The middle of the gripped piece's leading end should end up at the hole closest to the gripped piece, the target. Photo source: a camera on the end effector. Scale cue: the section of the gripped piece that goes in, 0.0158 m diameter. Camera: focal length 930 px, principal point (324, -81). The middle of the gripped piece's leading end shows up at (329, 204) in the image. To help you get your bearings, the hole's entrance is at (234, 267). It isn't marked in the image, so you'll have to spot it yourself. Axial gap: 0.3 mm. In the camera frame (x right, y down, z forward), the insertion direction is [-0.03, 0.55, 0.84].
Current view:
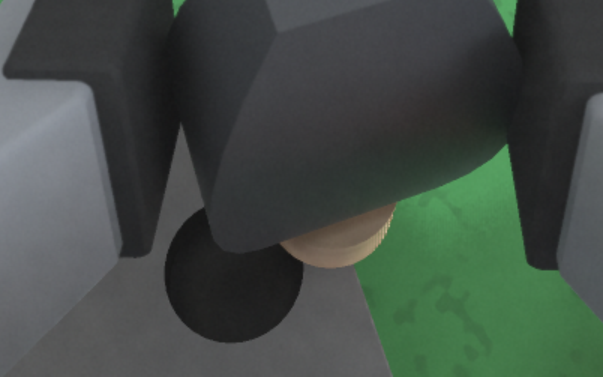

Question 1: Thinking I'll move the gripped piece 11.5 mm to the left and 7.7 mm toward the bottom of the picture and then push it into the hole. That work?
Yes. It's already straight, so go ahead.
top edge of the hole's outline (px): (237, 198)
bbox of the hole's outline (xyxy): [164, 198, 303, 343]
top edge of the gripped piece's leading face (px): (329, 146)
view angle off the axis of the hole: 13°
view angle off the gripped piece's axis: 17°
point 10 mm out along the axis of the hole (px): (230, 246)
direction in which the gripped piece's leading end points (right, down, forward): [-0.03, 0.56, 0.83]
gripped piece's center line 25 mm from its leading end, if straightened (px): (338, 132)
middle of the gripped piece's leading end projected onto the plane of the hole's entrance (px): (329, 204)
